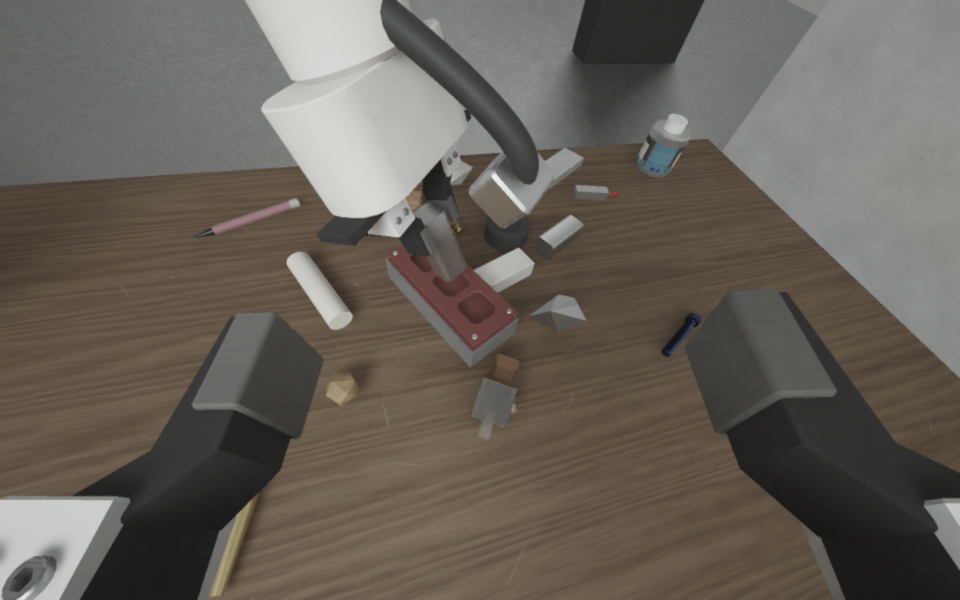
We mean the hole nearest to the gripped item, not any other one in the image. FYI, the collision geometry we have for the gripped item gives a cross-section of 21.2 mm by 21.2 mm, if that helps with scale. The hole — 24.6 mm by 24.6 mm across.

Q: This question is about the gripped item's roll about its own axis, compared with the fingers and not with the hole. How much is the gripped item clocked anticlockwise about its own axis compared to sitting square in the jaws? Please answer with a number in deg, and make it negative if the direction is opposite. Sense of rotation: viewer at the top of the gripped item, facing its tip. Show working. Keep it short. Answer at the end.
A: Across its tip, its midline runs from (439, 277) to (460, 261)
Square in the fingers, that would run from (443, 279) to (456, 259)
So it's rolled about 23° clockwise
Answer: -23

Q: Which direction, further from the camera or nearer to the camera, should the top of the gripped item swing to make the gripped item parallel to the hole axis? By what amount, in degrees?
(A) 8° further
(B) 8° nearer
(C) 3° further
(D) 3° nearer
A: B

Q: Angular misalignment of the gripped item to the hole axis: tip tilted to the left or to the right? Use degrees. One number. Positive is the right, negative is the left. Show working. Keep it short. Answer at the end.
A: Tip at (450, 269)
50 mm back along its center line: (426, 215)
If it were straight, that would be at (452, 220)
The difference has a component of 26.0 px to the left
At about 1.52 px/mm, that's 26.0 / 1.52 = 17.1 mm
Its top leans asin(17.1 / 50) = 20° that way, so its tip points to the right
Answer: 20

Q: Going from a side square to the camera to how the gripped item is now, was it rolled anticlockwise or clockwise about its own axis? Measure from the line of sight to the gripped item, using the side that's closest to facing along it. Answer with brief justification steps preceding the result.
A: Across its tip, its midline runs from (439, 277) to (460, 261)
Square to the camera, that would run from (437, 274) to (463, 263)
So it's rolled about 22° anticlockwise
Answer: Anticlockwise

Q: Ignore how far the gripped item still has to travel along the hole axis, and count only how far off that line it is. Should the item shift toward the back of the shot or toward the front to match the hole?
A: Toward the back

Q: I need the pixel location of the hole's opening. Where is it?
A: (451, 281)

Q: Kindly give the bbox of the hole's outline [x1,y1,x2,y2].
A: [430, 265, 472, 298]

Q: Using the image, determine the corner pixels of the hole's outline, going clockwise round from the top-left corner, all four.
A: (430, 279), (453, 265), (472, 283), (448, 298)

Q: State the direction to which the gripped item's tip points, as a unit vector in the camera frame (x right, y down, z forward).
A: [0.25, 0.64, 0.72]

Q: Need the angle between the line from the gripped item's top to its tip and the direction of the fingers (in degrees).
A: 0°

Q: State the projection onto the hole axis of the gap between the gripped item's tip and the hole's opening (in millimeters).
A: 21.0 mm

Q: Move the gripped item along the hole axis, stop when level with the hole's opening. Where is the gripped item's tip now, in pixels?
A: (449, 285)
